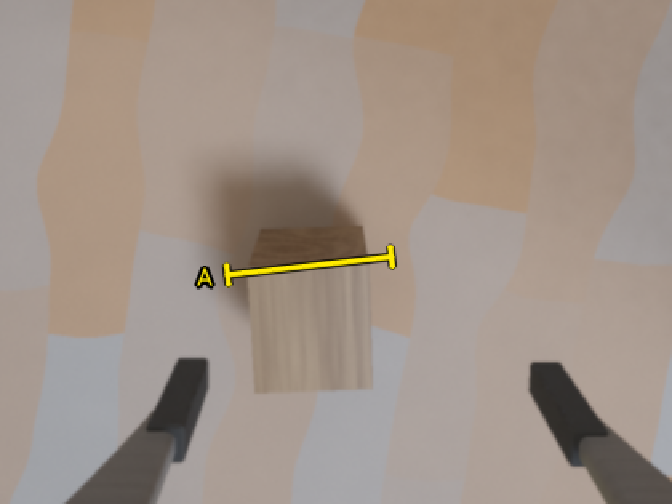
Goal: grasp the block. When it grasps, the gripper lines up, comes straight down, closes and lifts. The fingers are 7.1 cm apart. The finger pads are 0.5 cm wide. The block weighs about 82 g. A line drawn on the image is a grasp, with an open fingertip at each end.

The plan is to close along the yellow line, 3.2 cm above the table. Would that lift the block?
Yes.
